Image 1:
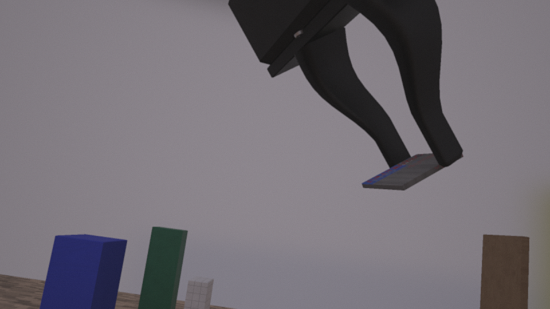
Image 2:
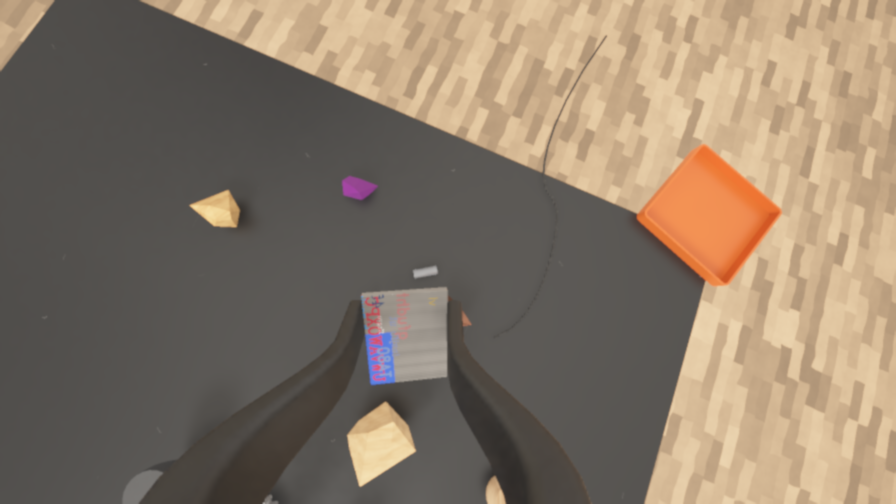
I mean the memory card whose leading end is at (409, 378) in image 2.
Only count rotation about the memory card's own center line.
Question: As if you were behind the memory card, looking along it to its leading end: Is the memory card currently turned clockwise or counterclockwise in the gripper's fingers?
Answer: counterclockwise

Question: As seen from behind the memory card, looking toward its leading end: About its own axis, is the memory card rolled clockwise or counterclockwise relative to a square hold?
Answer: counterclockwise

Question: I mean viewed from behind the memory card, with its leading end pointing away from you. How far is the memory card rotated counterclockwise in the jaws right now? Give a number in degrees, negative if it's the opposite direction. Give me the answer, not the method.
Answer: 8

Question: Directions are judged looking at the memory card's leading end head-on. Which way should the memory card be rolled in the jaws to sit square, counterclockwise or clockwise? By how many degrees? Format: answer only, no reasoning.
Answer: 8 degrees counterclockwise
